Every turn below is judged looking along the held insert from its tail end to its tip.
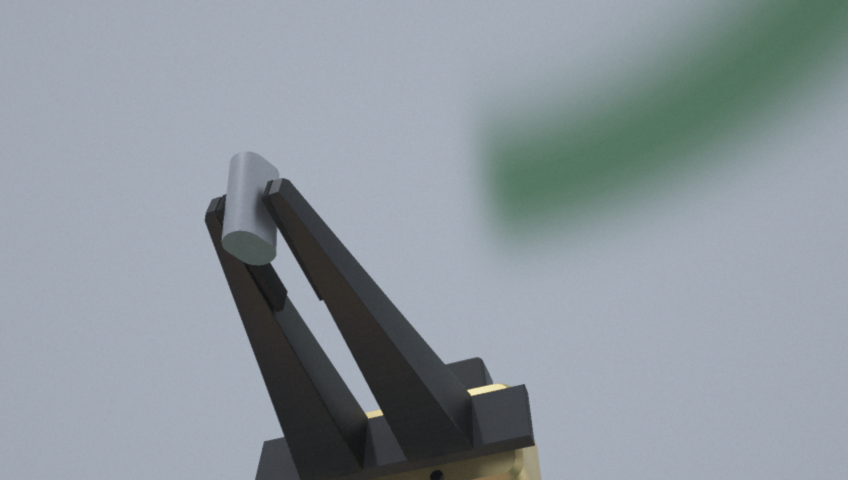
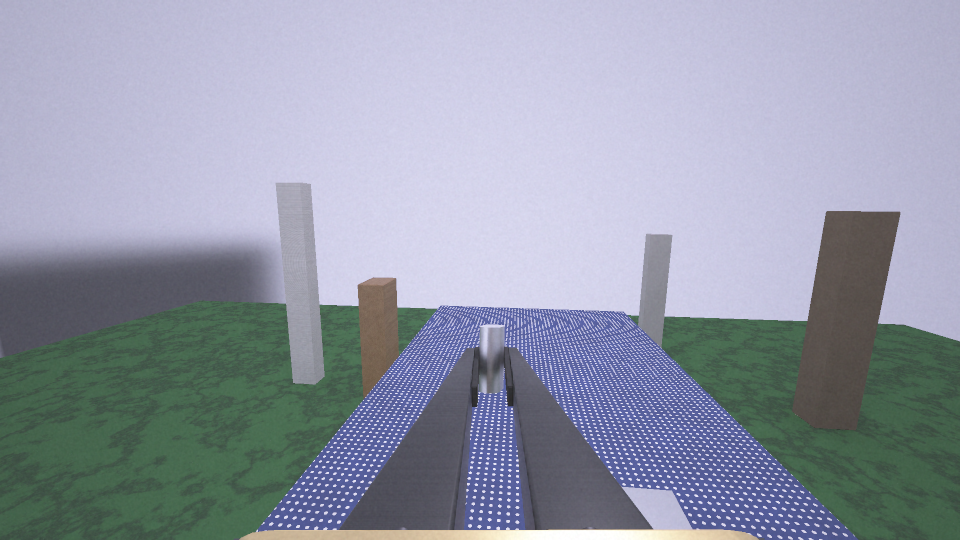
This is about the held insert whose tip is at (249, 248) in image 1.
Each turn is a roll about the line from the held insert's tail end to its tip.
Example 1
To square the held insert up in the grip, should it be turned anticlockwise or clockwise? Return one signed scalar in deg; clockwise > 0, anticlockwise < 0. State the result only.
-16

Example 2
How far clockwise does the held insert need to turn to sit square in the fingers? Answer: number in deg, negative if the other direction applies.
-16
